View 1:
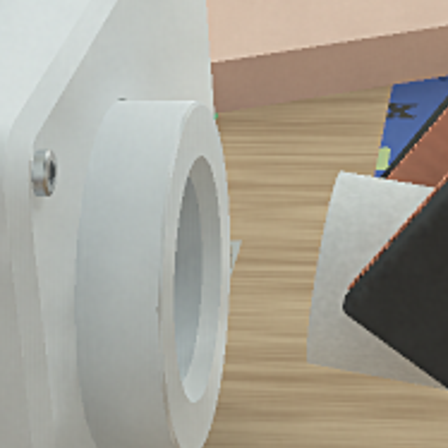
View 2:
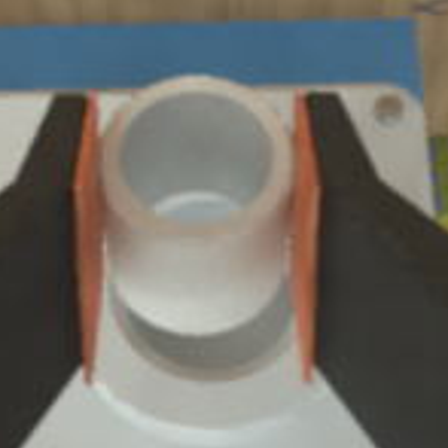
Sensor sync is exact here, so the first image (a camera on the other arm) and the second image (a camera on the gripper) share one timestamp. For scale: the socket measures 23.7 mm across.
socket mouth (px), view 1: (199, 278)
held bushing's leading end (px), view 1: (324, 266)
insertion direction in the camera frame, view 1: [-0.98, 0.00, 0.19]
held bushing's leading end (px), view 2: (197, 251)
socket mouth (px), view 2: (210, 278)
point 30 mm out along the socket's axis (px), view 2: (205, 195)
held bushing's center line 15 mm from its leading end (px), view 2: (196, 188)
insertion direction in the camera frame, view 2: [0.04, 0.45, 0.89]
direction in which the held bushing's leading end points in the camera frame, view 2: [0.01, 0.59, 0.81]
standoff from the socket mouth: 14.3 mm
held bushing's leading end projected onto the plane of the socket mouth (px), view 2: (200, 286)
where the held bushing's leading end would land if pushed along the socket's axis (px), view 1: (200, 263)
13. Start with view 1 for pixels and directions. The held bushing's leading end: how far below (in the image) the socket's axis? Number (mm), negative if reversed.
-1.7
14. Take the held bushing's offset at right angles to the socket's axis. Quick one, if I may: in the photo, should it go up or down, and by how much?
Down, 1.7 mm
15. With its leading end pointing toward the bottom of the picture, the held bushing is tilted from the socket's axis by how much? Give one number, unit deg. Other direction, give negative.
-9
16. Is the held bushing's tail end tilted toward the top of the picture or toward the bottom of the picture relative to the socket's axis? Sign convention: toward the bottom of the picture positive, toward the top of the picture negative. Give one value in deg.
9
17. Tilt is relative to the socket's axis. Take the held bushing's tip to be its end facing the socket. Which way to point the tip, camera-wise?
Away from the camera.
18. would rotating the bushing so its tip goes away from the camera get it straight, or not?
yes
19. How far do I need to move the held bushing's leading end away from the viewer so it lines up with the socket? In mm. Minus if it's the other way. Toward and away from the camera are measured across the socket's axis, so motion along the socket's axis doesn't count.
-0.7
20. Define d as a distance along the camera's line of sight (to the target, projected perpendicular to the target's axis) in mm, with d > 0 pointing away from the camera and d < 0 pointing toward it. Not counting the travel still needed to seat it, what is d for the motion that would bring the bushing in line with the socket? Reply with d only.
-0.7
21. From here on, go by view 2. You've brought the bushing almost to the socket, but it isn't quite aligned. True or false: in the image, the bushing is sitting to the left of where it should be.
True
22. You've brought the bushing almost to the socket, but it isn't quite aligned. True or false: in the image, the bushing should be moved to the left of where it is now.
False
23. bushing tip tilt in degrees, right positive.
-2
